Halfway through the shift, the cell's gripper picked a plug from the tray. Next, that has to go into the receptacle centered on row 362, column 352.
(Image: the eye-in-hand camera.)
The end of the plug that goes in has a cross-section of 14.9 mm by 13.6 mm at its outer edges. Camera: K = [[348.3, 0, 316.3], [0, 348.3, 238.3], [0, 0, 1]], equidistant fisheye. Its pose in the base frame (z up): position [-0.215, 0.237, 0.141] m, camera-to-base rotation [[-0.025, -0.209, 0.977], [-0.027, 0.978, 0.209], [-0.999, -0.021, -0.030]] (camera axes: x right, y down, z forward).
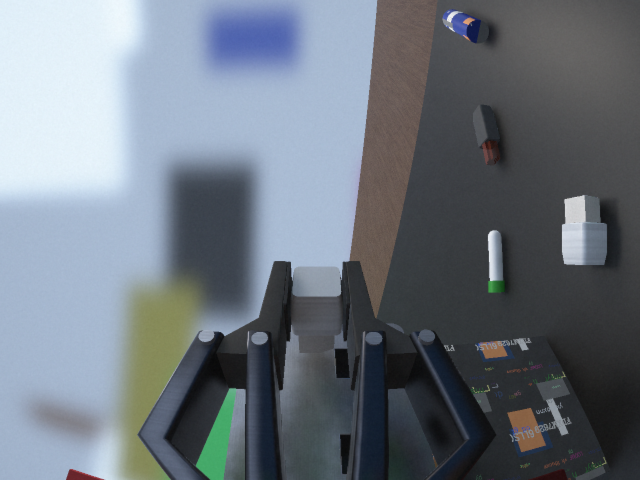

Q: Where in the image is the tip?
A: (316, 338)
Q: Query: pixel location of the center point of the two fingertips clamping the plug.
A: (316, 281)
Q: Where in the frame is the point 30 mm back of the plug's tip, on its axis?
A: (316, 284)
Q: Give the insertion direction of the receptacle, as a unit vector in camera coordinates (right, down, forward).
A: [-0.03, 0.84, 0.54]
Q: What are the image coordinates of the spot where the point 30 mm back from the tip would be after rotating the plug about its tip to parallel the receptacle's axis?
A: (319, 283)
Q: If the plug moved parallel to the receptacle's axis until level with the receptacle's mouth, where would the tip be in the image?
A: (316, 348)
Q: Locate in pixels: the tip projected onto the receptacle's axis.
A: (354, 353)
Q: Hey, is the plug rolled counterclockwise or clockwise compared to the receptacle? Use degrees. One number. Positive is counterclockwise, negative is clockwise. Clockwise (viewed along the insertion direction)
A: -1
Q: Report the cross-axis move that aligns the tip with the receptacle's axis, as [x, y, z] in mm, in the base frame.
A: [-7.2, 2.7, -14.7]
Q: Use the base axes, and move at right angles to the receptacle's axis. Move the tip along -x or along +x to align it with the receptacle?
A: -x
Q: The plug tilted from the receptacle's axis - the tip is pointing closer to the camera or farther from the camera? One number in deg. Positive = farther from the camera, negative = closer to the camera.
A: 1
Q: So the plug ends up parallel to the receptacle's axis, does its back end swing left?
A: no
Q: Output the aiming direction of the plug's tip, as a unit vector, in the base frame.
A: [0.37, 0.93, -0.03]
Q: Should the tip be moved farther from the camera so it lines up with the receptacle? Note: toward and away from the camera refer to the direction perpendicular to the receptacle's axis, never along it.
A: no
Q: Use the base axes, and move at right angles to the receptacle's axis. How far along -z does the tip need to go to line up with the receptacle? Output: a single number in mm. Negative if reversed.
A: 14.7
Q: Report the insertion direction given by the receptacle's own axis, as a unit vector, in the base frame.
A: [0.36, 0.93, 0.00]
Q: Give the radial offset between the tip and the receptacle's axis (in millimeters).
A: 16.6 mm
